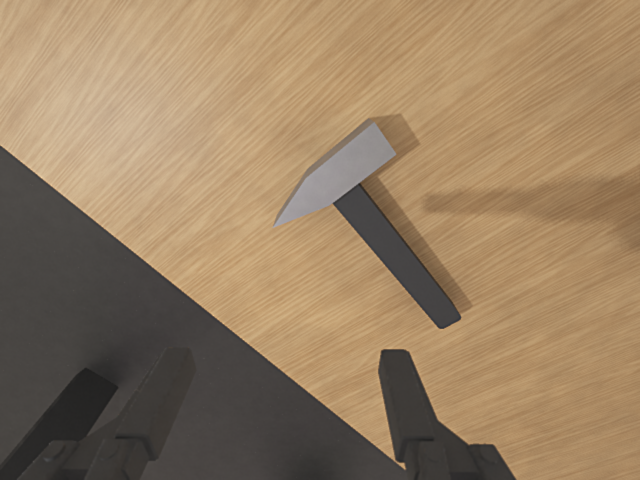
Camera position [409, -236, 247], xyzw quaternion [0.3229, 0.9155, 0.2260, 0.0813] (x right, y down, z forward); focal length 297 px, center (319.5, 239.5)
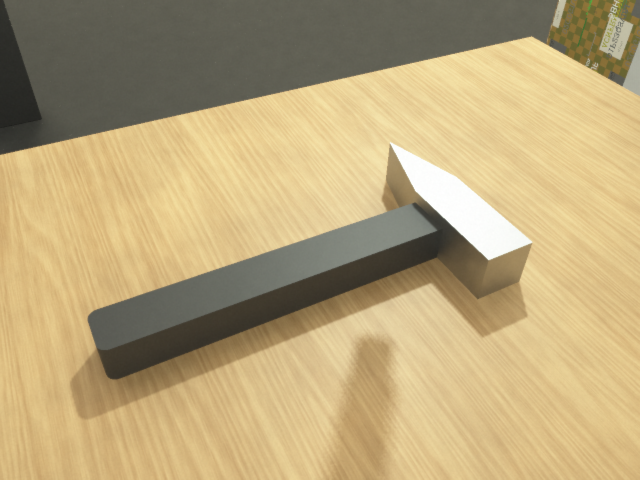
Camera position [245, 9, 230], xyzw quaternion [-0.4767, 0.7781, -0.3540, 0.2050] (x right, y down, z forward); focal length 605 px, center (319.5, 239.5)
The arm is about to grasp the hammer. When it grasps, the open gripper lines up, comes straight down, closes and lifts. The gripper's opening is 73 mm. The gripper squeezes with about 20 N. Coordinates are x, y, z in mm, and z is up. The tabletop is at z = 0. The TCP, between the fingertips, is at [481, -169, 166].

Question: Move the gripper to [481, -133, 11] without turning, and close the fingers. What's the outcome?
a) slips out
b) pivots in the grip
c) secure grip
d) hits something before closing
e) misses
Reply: d

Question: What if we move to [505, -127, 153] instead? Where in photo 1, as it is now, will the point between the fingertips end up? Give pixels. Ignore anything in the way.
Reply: [309, 406]

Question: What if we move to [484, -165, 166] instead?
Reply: [287, 369]

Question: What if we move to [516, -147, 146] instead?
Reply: [268, 382]

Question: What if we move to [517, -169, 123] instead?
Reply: [246, 324]
